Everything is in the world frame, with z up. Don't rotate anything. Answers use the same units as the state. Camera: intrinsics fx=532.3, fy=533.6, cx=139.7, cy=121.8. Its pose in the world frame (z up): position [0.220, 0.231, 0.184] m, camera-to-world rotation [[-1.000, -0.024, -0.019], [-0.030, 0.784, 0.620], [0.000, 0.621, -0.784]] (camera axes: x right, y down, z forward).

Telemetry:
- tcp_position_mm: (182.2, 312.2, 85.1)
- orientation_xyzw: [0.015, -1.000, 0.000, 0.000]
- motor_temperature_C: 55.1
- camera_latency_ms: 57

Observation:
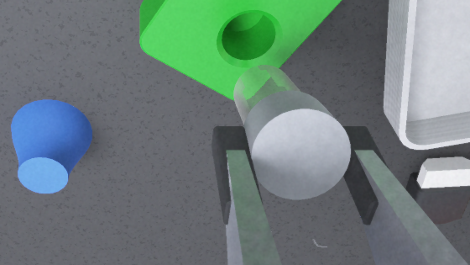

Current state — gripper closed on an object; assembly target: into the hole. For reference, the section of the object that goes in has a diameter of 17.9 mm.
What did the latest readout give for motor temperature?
55.1 C
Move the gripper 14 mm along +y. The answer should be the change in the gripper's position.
(0.0, 14.0, 0.0)
